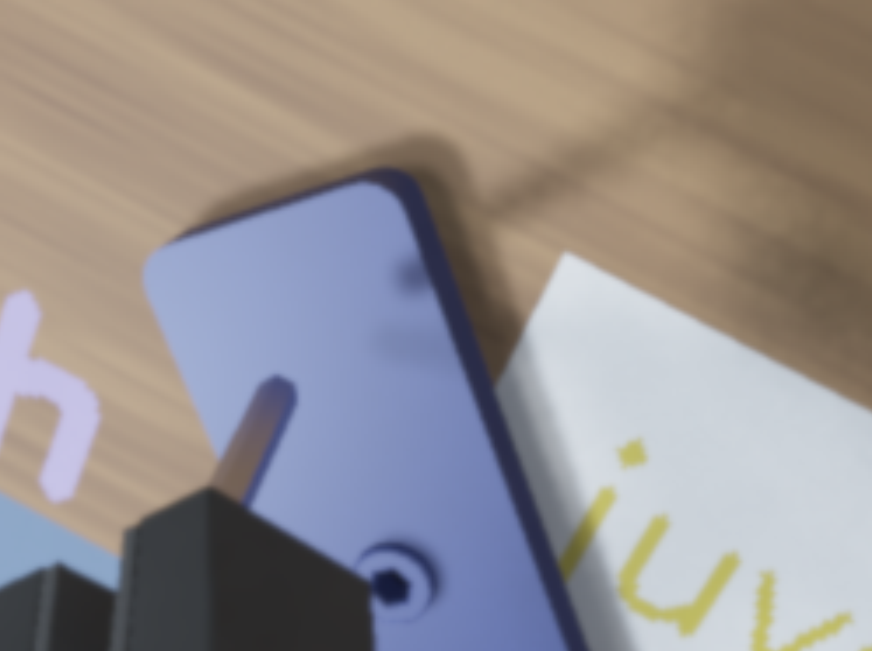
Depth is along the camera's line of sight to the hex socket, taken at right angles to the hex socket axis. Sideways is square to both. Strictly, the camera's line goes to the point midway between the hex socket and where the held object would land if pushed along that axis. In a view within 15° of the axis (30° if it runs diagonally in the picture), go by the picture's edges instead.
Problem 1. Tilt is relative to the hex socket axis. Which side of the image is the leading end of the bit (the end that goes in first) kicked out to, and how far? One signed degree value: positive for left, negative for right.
9°

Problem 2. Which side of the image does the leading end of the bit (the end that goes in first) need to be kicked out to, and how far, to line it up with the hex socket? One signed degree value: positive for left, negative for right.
-9°

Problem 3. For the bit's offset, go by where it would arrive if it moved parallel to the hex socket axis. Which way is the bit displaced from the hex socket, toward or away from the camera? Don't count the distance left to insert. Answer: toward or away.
toward

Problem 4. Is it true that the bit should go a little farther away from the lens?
Yes

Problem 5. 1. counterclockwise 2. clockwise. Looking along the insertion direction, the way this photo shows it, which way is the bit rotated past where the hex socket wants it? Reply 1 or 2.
1

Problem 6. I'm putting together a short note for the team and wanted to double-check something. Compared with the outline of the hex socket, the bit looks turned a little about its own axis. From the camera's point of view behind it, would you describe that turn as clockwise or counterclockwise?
Counterclockwise

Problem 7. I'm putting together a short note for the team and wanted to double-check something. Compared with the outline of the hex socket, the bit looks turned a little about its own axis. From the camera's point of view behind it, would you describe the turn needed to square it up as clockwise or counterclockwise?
Clockwise

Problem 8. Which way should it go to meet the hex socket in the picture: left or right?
Right

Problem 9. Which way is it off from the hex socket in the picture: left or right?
Left

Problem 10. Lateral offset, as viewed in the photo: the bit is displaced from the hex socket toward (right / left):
Left
